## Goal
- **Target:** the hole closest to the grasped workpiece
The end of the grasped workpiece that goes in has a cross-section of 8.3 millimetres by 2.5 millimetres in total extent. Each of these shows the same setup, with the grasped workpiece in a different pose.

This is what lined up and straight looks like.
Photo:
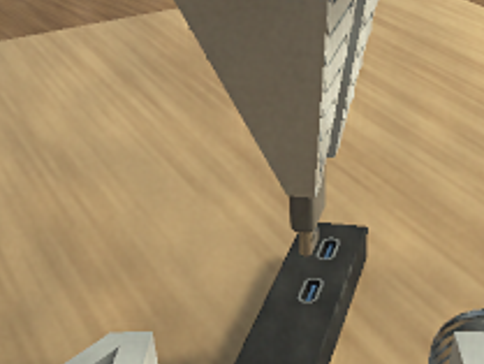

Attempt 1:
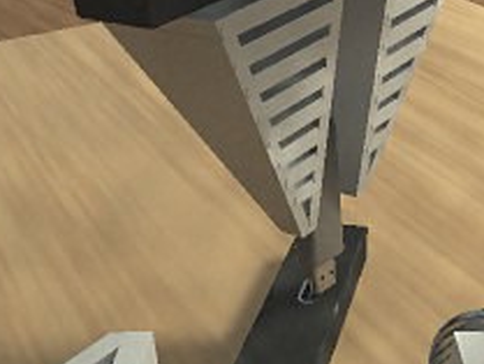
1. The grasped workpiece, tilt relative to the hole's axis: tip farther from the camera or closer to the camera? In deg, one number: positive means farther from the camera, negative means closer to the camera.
-12
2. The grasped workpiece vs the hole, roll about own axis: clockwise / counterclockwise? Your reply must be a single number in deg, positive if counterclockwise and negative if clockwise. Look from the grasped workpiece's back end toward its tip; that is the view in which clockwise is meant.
-19
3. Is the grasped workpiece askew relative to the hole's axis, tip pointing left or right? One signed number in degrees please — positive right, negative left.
3
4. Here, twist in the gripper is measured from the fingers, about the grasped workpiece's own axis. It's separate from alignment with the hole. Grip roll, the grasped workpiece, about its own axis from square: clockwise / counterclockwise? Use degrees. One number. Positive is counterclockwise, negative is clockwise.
4
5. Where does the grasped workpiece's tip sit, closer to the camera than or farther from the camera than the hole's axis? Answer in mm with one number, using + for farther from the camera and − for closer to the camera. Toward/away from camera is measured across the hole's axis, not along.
-0.5
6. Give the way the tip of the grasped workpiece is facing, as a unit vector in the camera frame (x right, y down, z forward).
[0.08, 0.88, 0.48]
